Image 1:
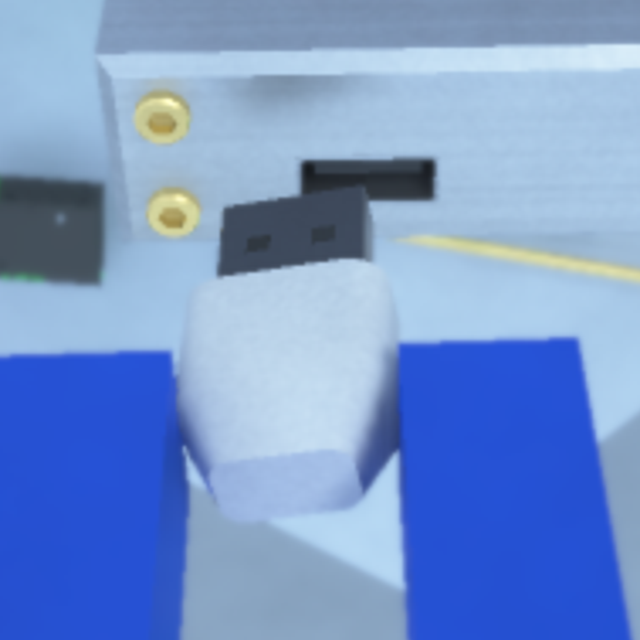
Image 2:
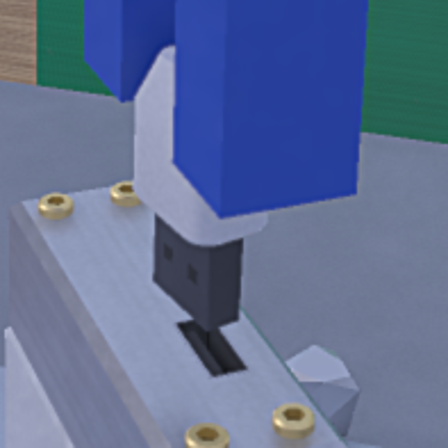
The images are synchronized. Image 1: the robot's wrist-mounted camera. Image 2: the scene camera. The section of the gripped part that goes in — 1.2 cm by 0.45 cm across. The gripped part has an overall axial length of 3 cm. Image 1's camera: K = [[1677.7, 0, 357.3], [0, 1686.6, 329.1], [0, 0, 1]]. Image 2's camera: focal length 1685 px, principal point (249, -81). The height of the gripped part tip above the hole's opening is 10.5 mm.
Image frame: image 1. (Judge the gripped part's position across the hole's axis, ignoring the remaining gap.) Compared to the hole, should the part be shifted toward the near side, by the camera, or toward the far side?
Toward the far side, 5 mm.

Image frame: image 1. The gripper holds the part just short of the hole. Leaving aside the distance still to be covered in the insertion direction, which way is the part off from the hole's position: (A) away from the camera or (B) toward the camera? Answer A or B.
B
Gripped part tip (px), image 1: (298, 215)
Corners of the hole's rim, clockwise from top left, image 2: (174, 323), (210, 316), (249, 369), (212, 378)
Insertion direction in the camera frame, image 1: [-0.01, -0.68, 0.73]
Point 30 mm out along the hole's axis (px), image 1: (374, 423)
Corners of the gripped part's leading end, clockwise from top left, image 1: (222, 205), (364, 183), (374, 225), (235, 245)

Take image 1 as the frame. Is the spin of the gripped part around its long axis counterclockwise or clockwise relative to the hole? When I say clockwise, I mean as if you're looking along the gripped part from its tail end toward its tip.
Counterclockwise

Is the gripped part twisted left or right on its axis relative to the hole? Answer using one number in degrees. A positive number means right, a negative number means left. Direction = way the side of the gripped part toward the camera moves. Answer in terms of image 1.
-10
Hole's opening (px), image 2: (211, 346)
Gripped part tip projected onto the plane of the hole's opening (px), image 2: (192, 381)
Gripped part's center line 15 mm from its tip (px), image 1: (292, 339)
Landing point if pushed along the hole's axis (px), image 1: (300, 138)
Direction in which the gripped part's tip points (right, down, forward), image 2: [-0.05, 0.94, 0.34]
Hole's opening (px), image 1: (367, 180)
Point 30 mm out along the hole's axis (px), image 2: (219, 119)

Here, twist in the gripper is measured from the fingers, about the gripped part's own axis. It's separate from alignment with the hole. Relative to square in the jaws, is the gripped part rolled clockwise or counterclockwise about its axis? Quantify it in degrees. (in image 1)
10° counterclockwise
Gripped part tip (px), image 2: (195, 302)

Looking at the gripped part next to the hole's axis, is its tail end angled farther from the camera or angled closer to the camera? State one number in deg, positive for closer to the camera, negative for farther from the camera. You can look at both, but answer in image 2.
1
